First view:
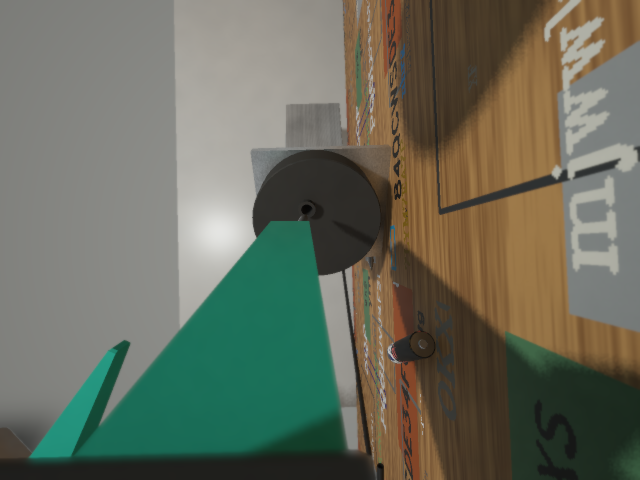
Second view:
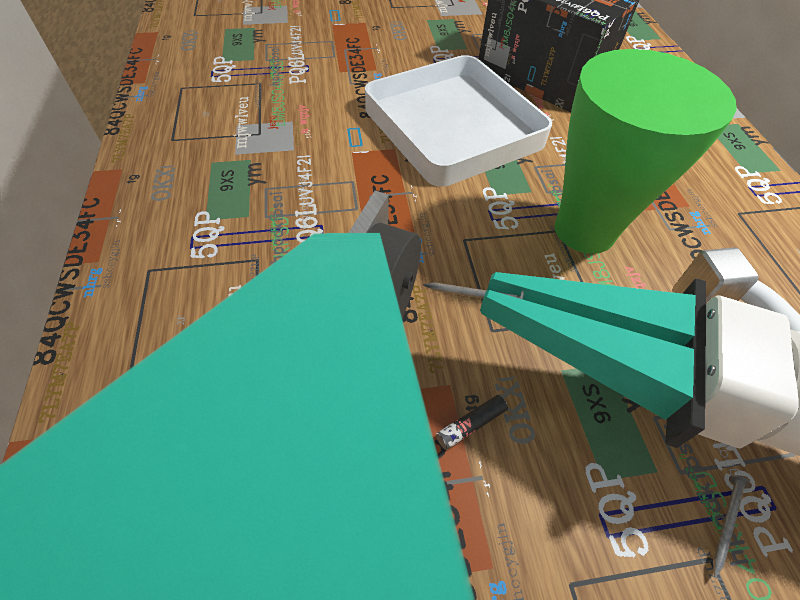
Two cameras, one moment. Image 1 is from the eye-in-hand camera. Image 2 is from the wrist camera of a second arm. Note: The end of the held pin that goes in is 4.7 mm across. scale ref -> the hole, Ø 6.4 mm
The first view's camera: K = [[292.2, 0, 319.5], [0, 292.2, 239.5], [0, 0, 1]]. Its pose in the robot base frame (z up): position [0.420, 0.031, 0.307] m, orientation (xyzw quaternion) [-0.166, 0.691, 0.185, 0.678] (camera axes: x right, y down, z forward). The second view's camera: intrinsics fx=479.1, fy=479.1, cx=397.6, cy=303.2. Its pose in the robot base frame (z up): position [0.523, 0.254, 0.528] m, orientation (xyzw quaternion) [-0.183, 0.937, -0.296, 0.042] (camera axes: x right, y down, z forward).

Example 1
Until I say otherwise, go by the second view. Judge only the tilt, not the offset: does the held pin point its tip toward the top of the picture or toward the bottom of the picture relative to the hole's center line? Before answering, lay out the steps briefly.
Tip at (422, 284)
30 mm back along its center line: (475, 293)
If it were straight, that would be at (473, 301)
The difference has a component of 8.5 px toward the top of the picture
At about 1.82 px/mm, that's 8.5 / 1.82 = 4.7 mm
Its tail end leans asin(4.7 / 30) = 9° that way, so its tip points toward the bottom of the picture
=> down

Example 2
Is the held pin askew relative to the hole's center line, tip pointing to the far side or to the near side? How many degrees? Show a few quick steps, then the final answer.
If it were straight, the held pin would be seen about 81° from end-on
It's seen about 76° from end-on
Its tail end leans 81 - 76 = 5° to the near side, so its tip points to the far side
=> 5° to the far side
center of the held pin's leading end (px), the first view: (306, 215)
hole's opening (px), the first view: (306, 209)
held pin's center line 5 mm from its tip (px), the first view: (304, 218)
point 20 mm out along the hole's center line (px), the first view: (306, 225)
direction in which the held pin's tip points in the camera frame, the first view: [0.14, -0.41, 0.90]
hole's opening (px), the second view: (410, 281)
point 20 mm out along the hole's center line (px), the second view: (444, 292)
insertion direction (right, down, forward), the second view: [-0.93, -0.32, 0.19]
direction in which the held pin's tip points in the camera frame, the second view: [-0.95, -0.16, 0.28]
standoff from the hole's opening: 7.1 mm
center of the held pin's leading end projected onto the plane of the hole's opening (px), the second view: (410, 280)
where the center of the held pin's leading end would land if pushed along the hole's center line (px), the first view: (306, 209)
